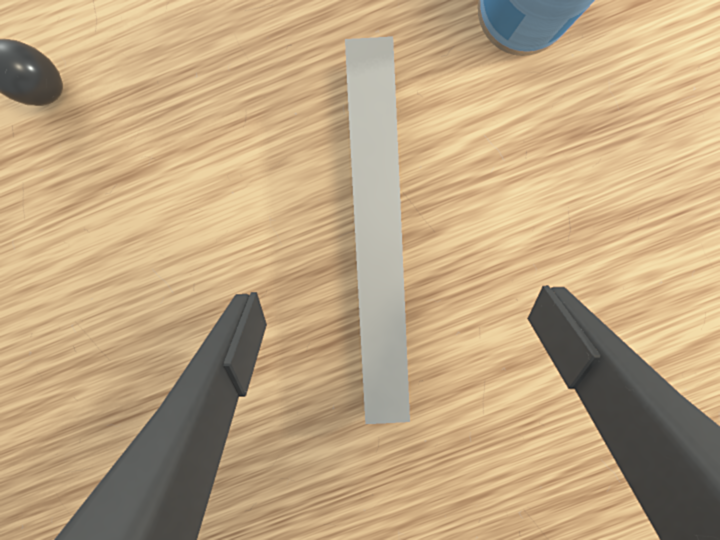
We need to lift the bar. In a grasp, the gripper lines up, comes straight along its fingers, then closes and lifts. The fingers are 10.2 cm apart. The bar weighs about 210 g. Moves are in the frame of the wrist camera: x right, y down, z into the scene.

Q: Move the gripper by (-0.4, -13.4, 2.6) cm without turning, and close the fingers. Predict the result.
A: The fingers miss it, and close on air.

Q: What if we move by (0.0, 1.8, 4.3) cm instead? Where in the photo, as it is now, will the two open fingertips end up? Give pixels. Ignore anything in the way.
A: (288, 333) and (486, 328)

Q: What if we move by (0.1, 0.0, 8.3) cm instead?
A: (304, 292) and (462, 288)

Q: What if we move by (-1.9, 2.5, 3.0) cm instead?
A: (241, 353) and (456, 348)

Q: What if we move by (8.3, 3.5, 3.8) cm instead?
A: (451, 367) and (655, 363)
